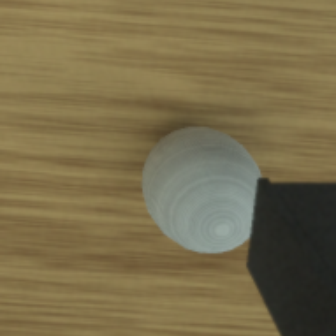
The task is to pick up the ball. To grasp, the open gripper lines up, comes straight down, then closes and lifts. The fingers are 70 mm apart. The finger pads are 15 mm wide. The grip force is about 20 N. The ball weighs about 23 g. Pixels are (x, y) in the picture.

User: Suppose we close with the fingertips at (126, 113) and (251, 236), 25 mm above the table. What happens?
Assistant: It's held firmly, and lifts cleanly.
